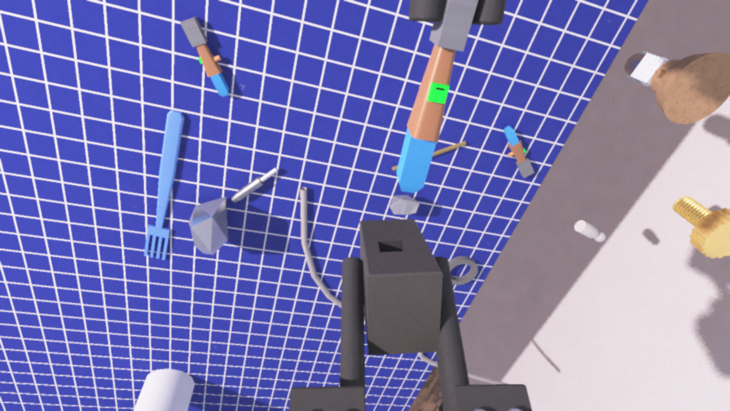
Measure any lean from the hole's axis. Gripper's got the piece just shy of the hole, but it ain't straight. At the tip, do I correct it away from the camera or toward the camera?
Toward

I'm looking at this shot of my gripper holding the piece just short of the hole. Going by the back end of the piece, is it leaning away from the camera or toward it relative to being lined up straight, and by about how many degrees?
Toward the camera, 11.0°

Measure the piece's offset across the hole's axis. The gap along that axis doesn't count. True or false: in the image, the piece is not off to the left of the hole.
True

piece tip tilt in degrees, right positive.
-12.1
